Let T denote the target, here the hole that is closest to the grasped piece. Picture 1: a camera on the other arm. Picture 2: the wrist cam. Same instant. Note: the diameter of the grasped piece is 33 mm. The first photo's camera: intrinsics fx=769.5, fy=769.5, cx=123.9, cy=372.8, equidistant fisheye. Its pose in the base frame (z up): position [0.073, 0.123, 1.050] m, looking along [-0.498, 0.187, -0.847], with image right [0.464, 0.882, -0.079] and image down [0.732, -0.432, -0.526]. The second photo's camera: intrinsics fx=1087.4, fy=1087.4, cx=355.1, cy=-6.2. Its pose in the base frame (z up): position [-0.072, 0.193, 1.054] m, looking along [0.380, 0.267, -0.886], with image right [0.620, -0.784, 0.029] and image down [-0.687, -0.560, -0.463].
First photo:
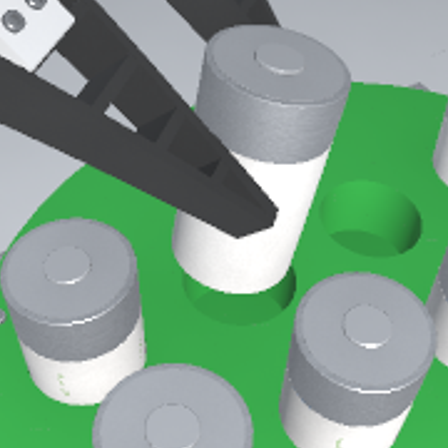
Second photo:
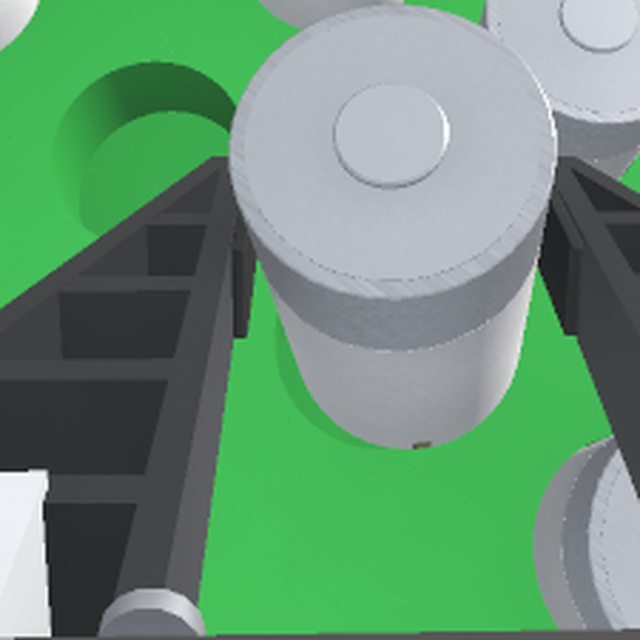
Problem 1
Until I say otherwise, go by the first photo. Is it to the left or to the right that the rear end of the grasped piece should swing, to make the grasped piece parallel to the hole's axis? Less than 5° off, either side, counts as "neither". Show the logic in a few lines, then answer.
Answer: Bottom at (231, 248)
50 mm back along its center line: (269, 100)
If it were straight, that would be at (236, 104)
The difference has a component of 32.9 px to the right
At about 4.42 px/mm, that's 32.9 / 4.42 = 7.4 mm
Its rear end leans asin(7.4 / 50) = 9° that way, so its bottom points to the left
Final answer: left
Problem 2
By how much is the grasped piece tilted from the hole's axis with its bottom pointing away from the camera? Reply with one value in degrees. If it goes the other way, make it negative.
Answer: -3
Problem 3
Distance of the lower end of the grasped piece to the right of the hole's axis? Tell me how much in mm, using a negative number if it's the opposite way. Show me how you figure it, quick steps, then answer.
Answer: Bottom at (231, 248), hole at (239, 279)
Gap along the axis ≈ 16.4 mm
Pushed straight in, it lands at (229, 285)
Its miss has a component of 9.9 px to the left
Scale that way ≈ 3.43 px/mm
Offset = 9.9 / 3.43 = 2.9 mm
Final answer: -2.9
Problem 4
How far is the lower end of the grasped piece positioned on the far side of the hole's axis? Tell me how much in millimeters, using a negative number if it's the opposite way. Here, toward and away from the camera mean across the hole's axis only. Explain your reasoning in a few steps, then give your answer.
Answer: Bottom at (231, 248), hole at (239, 279)
Gap along the axis ≈ 16.4 mm
Pushed straight in, it lands at (229, 285)
Its miss has a component of 7.1 px nearer to the camera
Scale that way ≈ 2.68 px/mm
Offset = 7.1 / 2.68 = 2.6 mm
Final answer: -2.6
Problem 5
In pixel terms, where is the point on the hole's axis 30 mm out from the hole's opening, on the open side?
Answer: (244, 207)
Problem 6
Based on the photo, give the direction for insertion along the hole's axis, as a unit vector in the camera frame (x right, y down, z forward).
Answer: [0.08, 0.53, 0.85]
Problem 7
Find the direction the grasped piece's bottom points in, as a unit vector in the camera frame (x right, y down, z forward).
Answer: [-0.08, 0.55, 0.83]
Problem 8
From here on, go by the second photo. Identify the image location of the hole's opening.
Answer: (378, 336)
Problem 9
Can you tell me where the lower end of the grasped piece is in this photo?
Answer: (406, 330)
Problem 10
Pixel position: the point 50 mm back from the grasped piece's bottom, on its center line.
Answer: (394, 184)
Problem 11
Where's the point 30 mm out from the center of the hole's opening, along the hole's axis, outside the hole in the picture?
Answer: (389, 296)
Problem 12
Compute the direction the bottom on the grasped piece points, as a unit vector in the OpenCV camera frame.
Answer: [0.06, 0.57, 0.82]
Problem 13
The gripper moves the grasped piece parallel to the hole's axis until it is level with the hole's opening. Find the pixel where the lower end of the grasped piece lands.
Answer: (399, 350)
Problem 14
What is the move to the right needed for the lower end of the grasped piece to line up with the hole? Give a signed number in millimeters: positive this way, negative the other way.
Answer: -3.3
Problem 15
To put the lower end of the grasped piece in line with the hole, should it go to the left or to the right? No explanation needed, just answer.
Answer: left
